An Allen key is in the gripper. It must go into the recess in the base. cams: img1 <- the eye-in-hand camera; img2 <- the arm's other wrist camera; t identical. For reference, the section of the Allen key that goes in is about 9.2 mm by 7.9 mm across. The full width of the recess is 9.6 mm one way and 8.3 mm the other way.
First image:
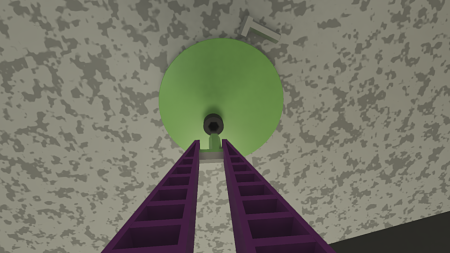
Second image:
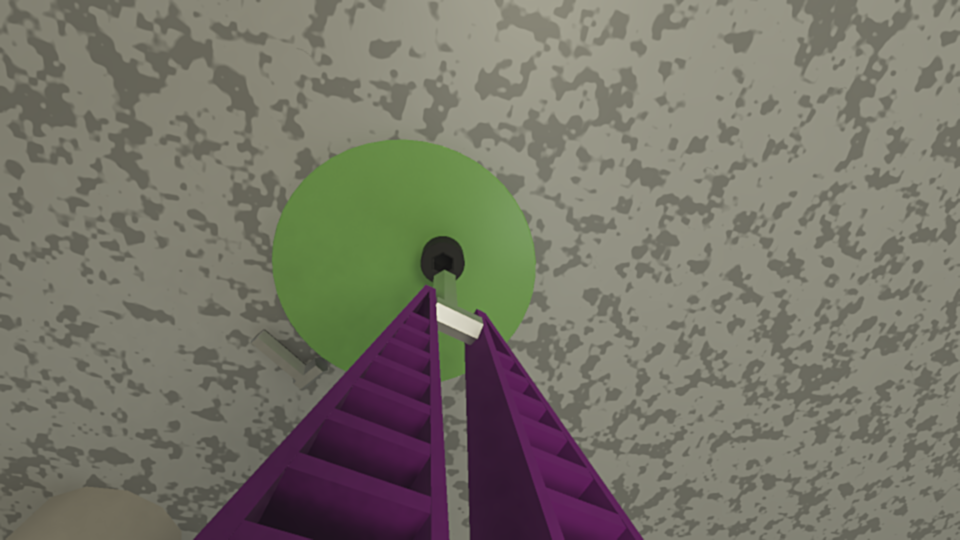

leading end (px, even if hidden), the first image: (214, 137)
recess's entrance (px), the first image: (213, 126)
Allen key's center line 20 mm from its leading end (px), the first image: (215, 148)
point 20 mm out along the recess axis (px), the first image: (214, 134)
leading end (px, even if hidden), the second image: (444, 280)
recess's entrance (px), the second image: (442, 264)
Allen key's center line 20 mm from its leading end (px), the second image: (444, 302)
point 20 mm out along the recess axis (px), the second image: (442, 280)
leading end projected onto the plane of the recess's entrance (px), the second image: (444, 261)
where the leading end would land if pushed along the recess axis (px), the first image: (213, 128)
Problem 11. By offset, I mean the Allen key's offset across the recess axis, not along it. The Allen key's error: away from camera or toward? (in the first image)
Away from the camera.
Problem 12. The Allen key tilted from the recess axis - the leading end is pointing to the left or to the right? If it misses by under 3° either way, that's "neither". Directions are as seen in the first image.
neither
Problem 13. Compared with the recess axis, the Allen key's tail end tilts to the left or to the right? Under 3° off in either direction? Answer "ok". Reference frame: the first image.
ok
